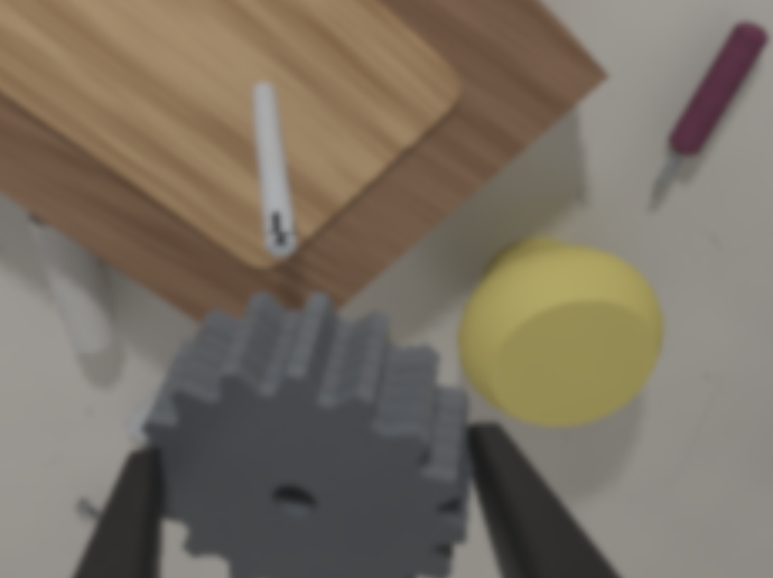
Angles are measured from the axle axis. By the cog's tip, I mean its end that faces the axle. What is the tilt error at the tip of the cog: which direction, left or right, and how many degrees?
Right, 17.7°

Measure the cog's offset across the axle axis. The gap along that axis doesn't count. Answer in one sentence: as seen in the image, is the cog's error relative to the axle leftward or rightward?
Its error is rightward.

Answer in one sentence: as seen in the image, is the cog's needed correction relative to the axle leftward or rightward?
Its needed correction is leftward.

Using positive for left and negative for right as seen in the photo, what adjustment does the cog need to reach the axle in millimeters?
+2.5 mm
